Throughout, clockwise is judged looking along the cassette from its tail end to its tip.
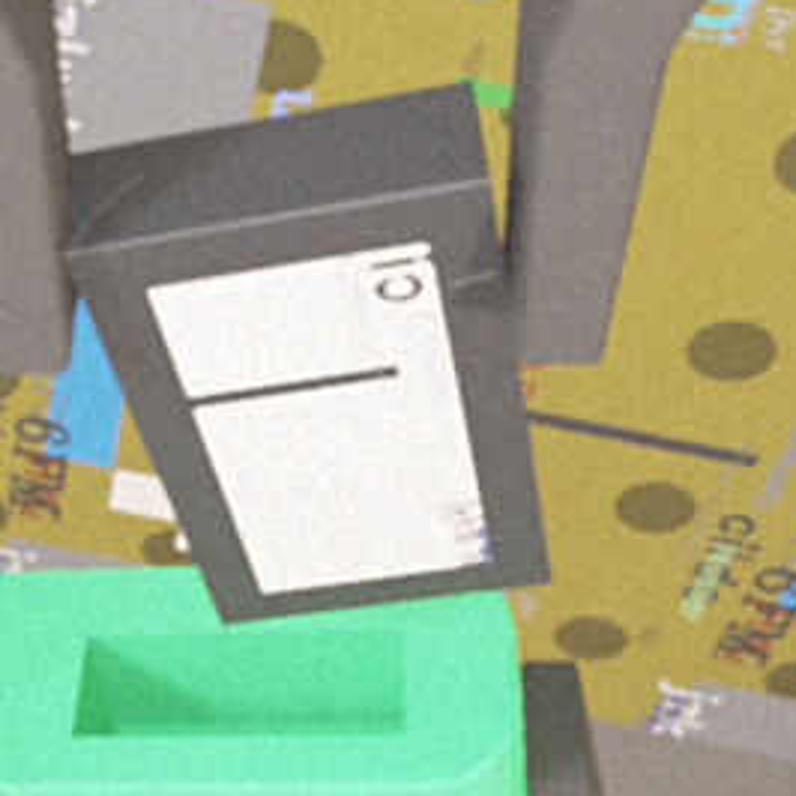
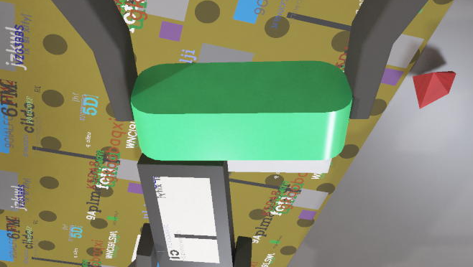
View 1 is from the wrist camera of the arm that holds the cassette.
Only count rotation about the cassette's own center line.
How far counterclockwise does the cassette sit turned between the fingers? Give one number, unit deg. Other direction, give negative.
+3
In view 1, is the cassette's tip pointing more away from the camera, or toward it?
Away
